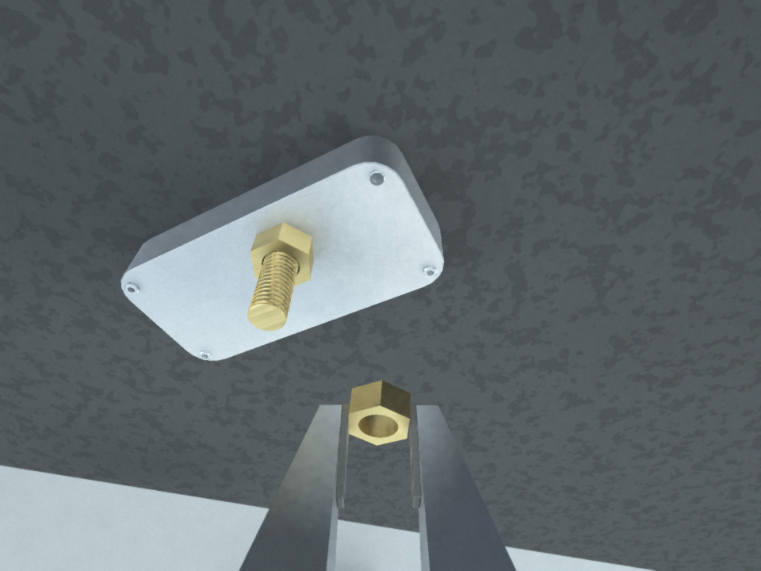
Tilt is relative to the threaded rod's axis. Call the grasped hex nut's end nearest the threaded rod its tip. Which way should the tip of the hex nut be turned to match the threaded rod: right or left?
Left

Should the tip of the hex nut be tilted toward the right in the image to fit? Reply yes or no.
no

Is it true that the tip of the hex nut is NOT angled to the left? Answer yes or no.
yes

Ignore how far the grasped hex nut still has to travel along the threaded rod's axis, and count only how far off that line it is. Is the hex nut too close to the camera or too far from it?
Too far

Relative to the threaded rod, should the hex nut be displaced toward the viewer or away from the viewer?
Toward the viewer

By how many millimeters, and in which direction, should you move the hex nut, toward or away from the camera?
22.6 mm toward the camera

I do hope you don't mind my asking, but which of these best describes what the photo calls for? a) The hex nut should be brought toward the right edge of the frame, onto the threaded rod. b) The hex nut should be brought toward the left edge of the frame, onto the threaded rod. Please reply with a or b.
b

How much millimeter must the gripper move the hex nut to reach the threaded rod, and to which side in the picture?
32.5 mm to the left
